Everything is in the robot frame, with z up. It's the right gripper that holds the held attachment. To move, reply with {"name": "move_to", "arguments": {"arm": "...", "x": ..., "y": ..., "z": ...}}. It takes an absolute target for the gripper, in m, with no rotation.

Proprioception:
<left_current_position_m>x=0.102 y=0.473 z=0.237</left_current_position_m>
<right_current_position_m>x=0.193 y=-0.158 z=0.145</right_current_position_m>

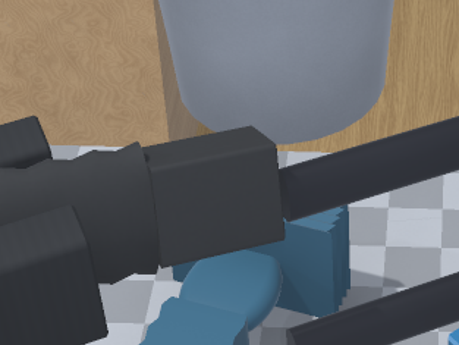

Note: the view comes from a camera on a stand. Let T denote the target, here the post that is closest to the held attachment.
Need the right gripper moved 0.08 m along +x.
{"name": "move_to", "arguments": {"arm": "right", "x": 0.273, "y": -0.158, "z": 0.145}}
